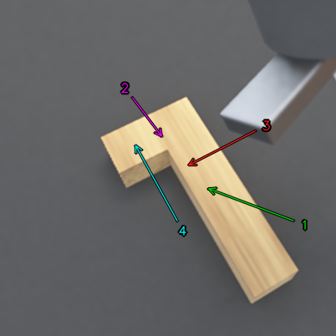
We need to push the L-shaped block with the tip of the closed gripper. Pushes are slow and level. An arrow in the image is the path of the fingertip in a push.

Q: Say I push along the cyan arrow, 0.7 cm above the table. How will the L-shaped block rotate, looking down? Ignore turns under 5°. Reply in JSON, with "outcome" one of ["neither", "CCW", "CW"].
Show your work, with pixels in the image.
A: The push goes from (177, 221) to (135, 145).
In the image, it goes mostly up.
The center of mass is at (200, 184).
The push's line passes left of the center of mass.
Pushing up, left of the center of mass, turns it clockwise.
Answer: {"outcome": "CW"}
